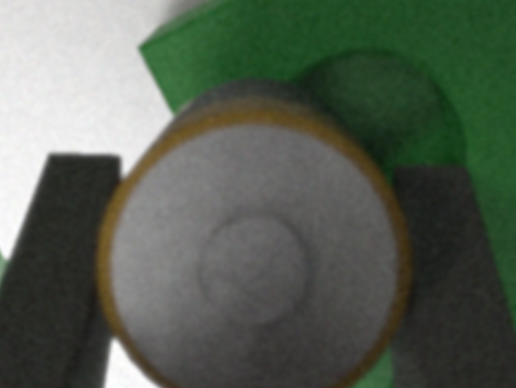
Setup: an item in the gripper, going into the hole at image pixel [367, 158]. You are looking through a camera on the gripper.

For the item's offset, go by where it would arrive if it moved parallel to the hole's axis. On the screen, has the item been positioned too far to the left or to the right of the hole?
It has been positioned too far to the left.

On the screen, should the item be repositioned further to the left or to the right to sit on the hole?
It should be repositioned further to the right.

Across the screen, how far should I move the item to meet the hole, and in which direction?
18.3 mm to the right

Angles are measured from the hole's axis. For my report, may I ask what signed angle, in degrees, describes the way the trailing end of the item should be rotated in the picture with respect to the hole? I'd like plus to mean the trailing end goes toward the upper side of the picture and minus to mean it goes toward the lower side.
-4°

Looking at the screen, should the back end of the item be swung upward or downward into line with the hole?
downward

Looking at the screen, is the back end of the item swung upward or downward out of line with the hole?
upward
